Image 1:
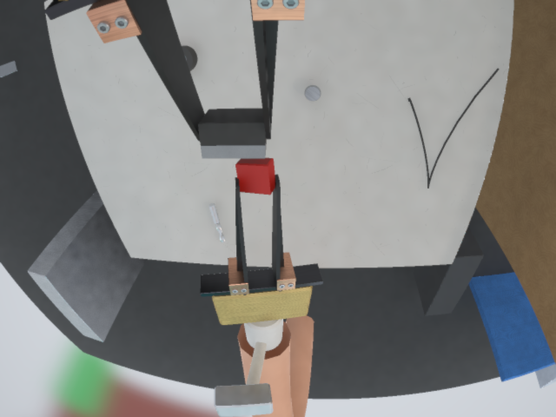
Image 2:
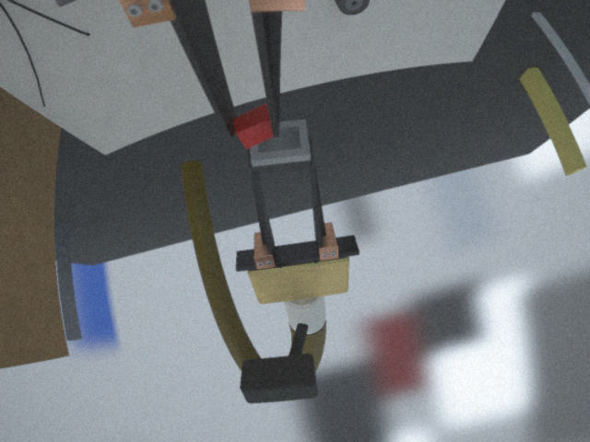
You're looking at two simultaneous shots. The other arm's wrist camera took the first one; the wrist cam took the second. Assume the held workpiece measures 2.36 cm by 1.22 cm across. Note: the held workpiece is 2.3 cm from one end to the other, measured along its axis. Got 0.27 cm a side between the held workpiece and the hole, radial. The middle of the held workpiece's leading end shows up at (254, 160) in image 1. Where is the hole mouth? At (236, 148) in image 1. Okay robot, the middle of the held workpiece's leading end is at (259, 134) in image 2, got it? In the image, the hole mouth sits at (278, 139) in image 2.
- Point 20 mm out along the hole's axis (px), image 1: (237, 174)
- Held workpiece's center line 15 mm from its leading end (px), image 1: (256, 179)
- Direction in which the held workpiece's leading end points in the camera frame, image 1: [-0.07, -0.83, -0.55]
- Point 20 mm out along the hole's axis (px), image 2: (276, 124)
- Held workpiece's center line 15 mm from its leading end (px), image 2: (254, 124)
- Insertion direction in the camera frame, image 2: [-0.01, 0.24, 0.97]
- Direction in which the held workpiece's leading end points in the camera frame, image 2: [0.09, 0.17, 0.98]
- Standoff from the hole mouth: 8.8 mm
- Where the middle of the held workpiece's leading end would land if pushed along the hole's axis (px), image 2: (261, 141)
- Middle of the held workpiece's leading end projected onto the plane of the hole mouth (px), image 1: (253, 148)
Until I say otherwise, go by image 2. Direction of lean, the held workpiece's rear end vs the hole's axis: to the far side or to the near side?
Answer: Near side
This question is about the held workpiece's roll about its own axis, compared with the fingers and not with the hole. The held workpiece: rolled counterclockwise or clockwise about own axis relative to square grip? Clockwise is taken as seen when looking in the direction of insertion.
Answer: Counterclockwise
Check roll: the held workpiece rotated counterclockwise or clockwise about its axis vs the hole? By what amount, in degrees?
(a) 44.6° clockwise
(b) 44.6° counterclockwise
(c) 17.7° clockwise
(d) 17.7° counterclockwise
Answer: d
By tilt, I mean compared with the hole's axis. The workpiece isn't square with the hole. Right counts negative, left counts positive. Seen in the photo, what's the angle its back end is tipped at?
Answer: 5.9°
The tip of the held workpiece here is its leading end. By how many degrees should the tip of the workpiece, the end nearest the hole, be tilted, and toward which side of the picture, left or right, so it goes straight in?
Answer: 5.9° to the left
